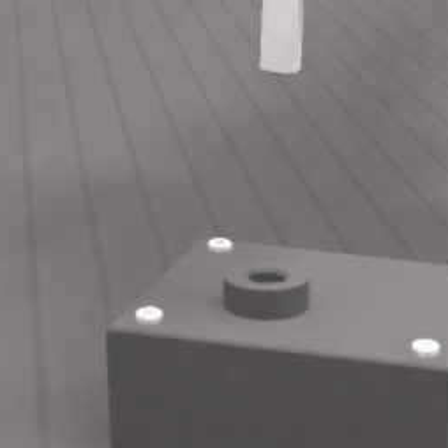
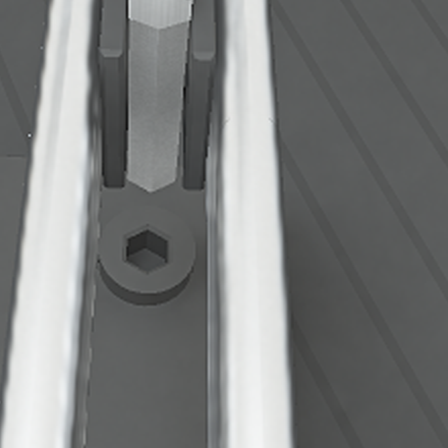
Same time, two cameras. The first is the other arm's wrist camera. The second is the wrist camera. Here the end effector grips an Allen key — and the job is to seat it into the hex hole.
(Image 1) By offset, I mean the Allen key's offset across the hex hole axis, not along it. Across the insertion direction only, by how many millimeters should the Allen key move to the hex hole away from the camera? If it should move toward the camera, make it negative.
-3.6 mm
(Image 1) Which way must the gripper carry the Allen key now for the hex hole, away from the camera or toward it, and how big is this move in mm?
Toward the camera, 3.6 mm.
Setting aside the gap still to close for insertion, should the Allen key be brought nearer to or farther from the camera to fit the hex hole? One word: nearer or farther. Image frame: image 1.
nearer
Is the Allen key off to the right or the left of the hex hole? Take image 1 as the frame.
It's off to the right.
